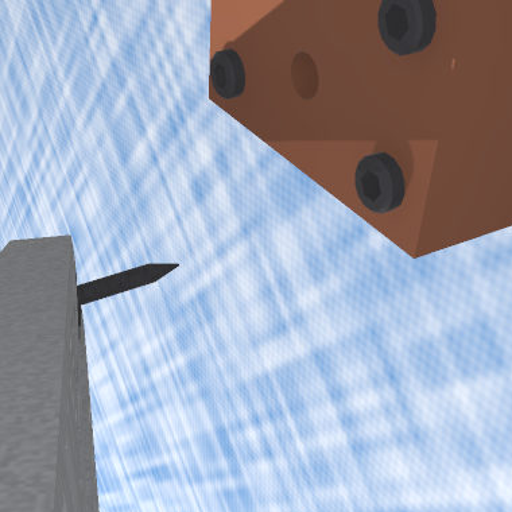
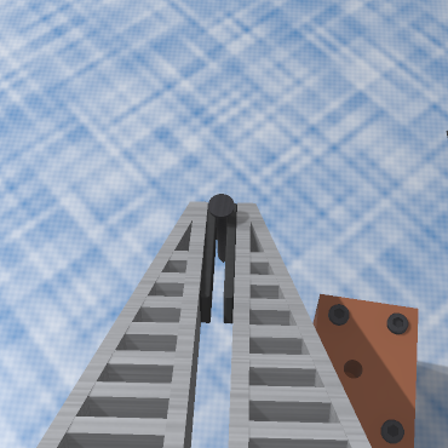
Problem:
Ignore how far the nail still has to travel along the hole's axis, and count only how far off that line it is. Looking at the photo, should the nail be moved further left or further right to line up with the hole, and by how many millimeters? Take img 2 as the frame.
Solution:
Further right, 38.4 mm
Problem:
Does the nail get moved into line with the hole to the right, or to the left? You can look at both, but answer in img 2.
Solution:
right
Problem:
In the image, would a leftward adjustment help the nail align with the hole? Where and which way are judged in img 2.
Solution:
No
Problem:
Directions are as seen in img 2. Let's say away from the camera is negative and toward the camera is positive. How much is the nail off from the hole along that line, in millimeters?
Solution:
-22.8 mm
